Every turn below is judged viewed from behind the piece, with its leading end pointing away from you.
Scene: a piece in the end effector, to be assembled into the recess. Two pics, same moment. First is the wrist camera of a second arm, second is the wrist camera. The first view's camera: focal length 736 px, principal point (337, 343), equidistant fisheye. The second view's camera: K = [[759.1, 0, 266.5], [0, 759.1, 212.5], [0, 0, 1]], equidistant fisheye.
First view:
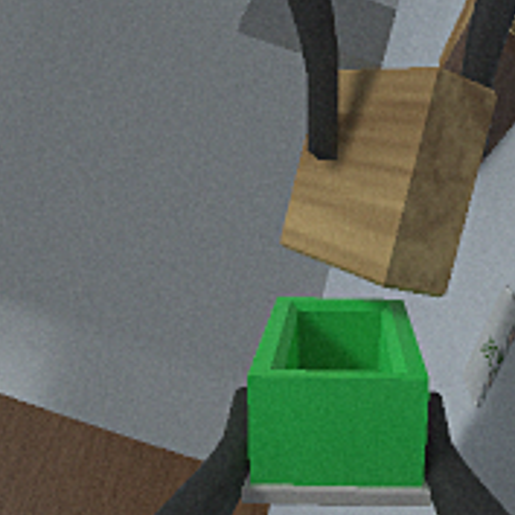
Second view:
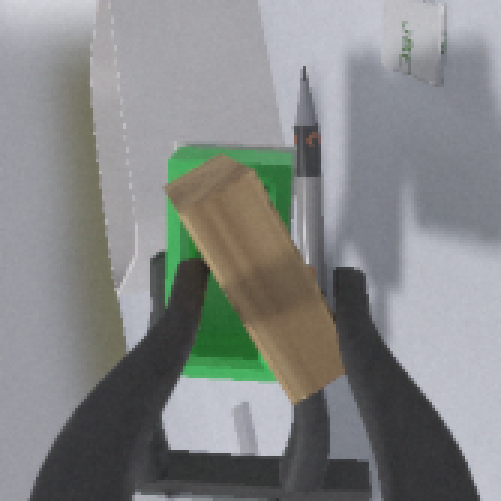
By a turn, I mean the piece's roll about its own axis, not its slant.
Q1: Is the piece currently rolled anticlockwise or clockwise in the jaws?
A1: anticlockwise

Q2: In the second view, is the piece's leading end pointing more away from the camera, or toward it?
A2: away
